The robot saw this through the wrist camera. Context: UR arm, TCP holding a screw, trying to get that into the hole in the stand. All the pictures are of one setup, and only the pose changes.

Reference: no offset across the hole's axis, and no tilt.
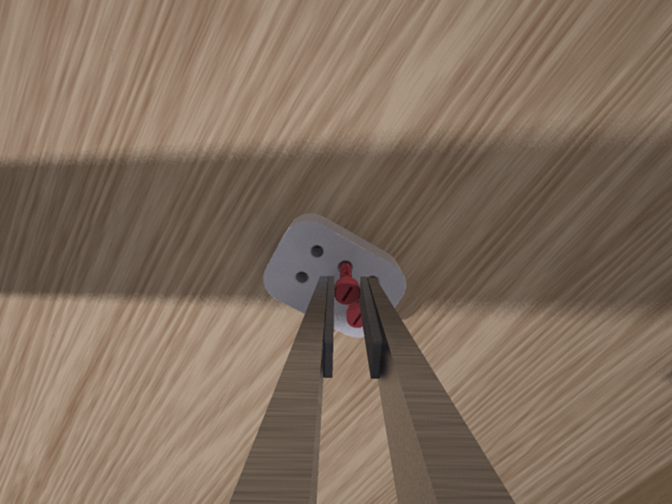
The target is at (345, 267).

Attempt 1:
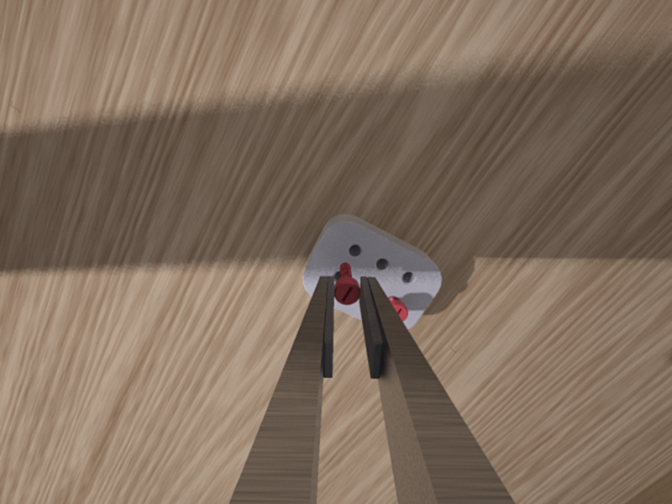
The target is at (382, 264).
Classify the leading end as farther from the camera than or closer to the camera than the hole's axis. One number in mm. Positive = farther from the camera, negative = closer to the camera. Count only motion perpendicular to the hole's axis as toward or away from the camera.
-4.7
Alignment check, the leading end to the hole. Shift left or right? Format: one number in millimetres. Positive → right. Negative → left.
16.4
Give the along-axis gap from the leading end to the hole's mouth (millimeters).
4.1

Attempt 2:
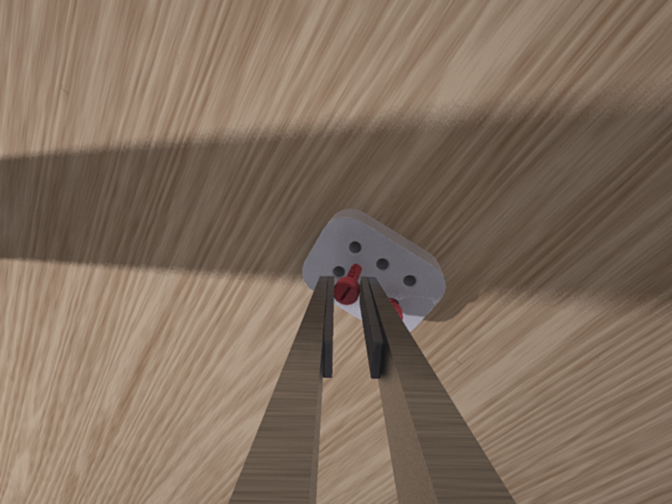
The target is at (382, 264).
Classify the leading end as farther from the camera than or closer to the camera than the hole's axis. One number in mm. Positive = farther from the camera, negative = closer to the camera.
2.8
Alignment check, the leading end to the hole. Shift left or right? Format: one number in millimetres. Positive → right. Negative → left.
10.9
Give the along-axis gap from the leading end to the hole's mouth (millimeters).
2.2

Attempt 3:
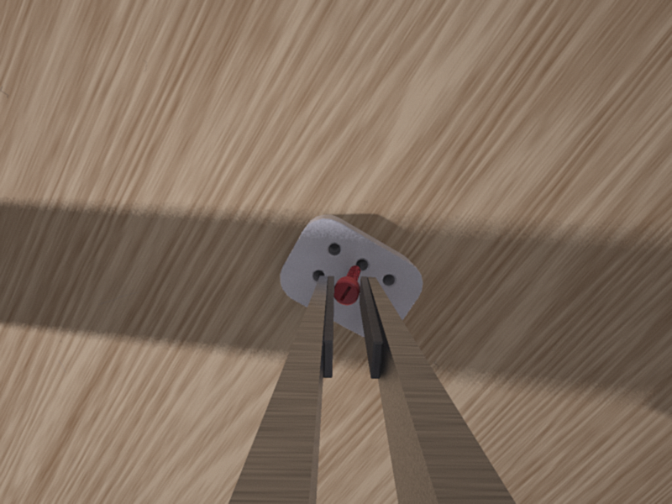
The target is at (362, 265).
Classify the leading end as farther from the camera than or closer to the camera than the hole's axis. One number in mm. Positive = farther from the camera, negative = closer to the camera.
1.0
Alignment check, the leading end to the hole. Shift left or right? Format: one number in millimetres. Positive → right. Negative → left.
3.5
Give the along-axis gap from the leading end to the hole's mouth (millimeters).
1.5

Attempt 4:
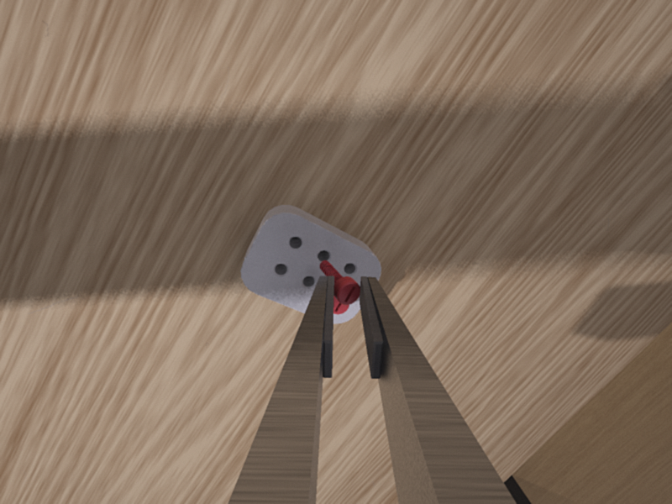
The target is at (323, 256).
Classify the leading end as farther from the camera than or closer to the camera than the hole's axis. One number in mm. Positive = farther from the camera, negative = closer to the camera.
1.3
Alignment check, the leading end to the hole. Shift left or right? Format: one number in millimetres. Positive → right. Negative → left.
1.0
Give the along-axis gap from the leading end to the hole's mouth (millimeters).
6.3

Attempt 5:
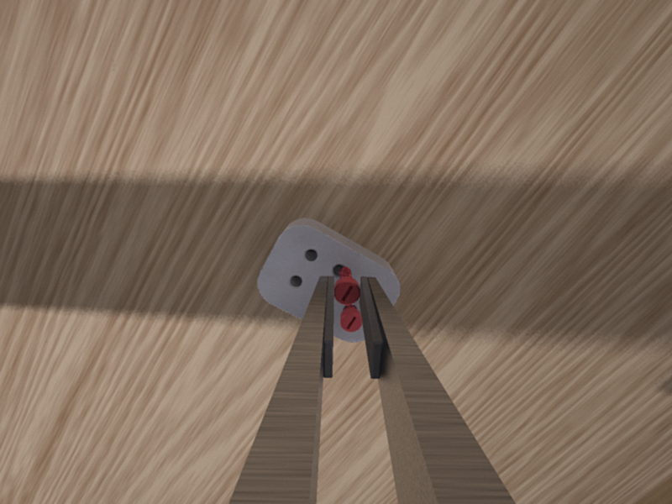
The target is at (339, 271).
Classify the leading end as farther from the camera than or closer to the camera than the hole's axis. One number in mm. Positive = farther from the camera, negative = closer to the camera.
0.4
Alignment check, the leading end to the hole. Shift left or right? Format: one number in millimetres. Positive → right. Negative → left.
-2.8
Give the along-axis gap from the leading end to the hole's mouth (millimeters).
0.3

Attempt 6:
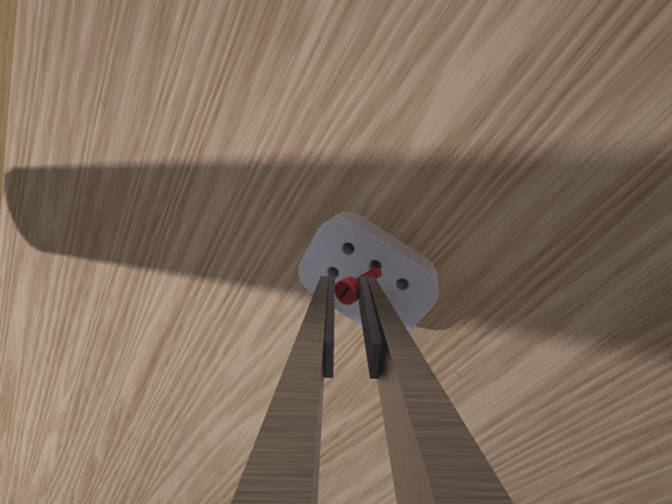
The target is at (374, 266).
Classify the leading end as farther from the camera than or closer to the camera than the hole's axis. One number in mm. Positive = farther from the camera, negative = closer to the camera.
0.4
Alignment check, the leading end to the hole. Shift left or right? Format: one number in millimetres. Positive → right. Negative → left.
-1.8
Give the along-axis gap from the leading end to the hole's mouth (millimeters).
3.7

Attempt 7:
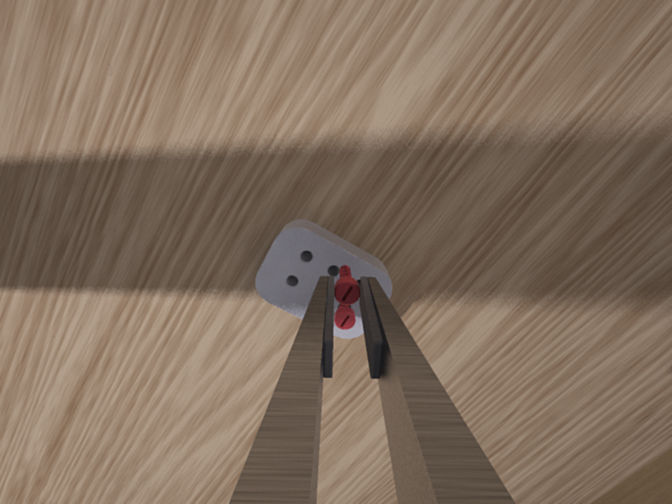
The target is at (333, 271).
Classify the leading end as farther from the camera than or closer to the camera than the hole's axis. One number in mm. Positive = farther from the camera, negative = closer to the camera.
-2.5
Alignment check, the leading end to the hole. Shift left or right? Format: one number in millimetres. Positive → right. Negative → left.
-5.1
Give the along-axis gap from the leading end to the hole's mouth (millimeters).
4.6
